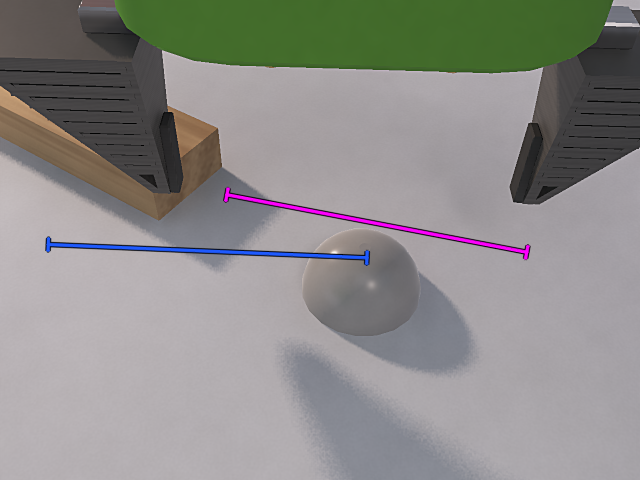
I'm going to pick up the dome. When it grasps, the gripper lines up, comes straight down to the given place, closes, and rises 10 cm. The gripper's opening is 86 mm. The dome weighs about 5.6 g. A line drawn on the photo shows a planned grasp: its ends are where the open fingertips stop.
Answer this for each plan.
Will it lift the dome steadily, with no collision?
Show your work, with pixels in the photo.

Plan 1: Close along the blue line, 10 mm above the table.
Open fingertips: [48, 244] and [366, 257]
Way in: a finger hits the dome at [370, 246].
Answer: No
